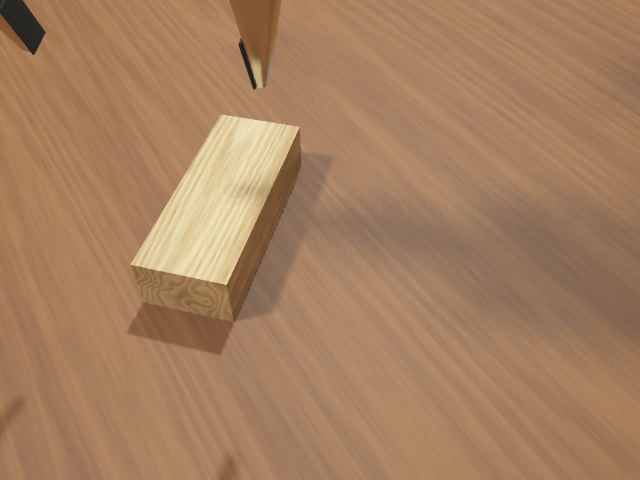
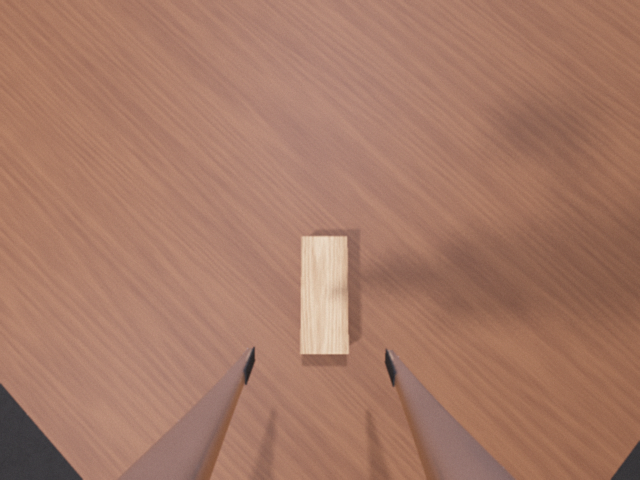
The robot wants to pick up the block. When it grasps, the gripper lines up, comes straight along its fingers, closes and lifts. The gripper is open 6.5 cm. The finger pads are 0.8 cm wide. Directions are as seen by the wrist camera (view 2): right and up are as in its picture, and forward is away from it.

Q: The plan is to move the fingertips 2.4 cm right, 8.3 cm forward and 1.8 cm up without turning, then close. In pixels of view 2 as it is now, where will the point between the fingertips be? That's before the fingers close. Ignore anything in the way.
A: (351, 290)

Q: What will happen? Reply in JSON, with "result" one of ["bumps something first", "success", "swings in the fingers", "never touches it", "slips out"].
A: {"result": "bumps something first"}
